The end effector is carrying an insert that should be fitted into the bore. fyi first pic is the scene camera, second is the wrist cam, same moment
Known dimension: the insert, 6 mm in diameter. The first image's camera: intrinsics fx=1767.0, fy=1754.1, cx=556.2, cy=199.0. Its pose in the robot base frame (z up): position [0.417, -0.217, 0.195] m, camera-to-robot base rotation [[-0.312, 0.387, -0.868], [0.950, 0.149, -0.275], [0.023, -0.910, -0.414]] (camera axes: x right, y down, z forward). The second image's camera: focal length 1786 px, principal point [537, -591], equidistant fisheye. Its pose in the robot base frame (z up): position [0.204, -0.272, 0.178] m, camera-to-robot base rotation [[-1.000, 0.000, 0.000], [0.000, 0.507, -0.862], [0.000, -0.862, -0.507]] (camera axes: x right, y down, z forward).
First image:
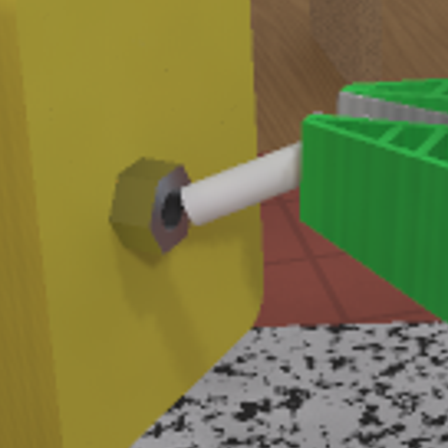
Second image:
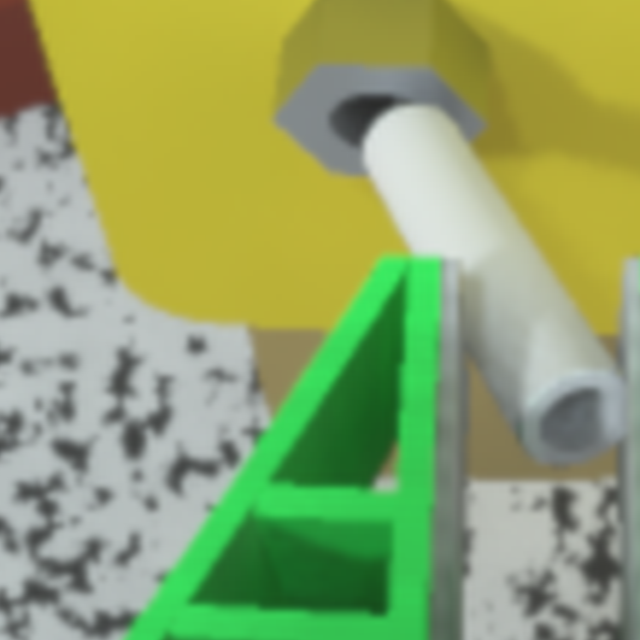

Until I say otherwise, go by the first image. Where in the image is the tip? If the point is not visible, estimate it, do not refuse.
[190, 206]
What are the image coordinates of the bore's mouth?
[173, 209]
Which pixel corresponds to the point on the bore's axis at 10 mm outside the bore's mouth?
[235, 219]
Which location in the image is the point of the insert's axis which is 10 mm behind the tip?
[253, 182]
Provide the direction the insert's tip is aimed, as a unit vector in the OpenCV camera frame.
[-0.93, 0.35, 0.11]
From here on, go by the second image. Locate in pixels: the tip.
[411, 147]
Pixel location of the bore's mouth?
[378, 123]
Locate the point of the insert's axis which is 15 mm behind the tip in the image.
[487, 273]
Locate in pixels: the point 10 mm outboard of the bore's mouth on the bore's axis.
[368, 256]
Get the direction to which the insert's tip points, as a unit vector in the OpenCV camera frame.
[-0.33, -0.10, 0.94]
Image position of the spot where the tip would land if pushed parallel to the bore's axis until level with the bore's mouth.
[412, 125]
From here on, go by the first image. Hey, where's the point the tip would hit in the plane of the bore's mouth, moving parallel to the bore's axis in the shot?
[180, 204]
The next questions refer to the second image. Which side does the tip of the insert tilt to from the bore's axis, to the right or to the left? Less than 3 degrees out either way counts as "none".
left
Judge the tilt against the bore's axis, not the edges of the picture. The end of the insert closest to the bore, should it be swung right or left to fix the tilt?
It should be swung right.
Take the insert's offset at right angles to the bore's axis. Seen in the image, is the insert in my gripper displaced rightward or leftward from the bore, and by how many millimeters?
Rightward, 2.1 mm
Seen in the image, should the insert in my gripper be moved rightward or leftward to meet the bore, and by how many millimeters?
Leftward, 2.1 mm
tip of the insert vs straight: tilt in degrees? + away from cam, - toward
+25.9°
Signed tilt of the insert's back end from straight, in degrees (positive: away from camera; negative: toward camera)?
-25.9°
